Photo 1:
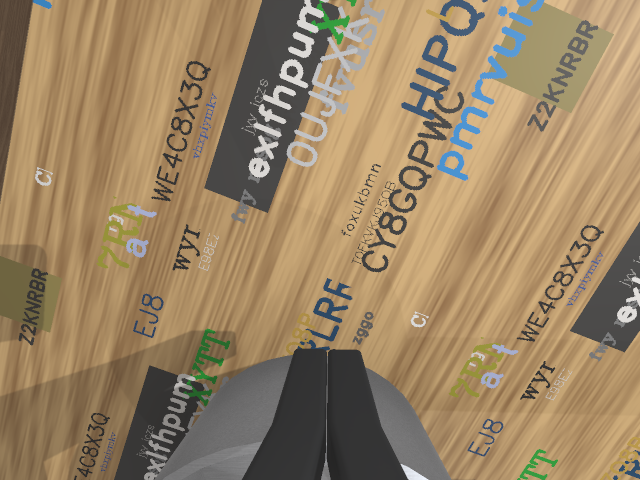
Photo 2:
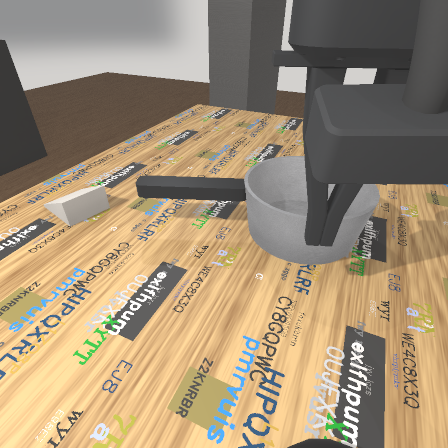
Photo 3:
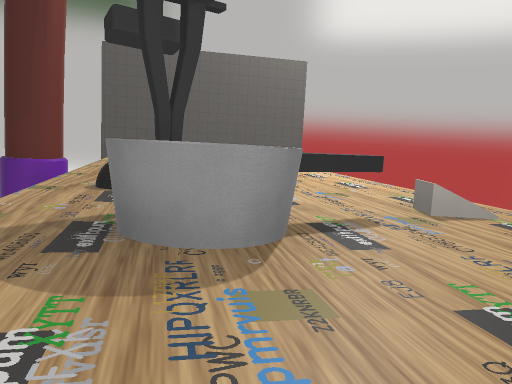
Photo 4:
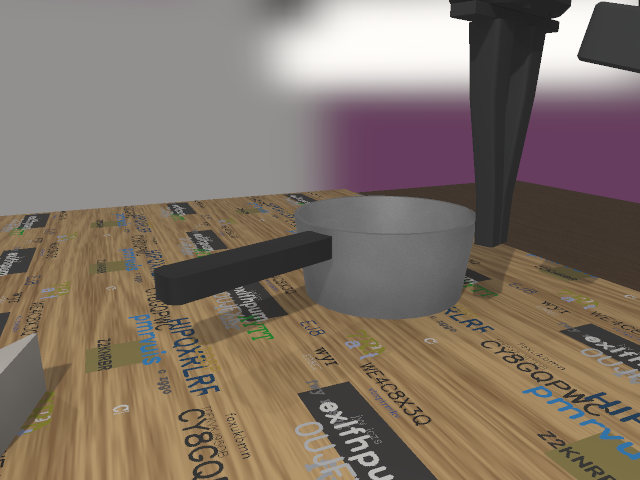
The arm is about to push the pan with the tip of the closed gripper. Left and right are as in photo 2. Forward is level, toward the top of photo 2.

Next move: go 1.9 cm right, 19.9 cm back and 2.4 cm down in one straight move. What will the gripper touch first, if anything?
Nothing
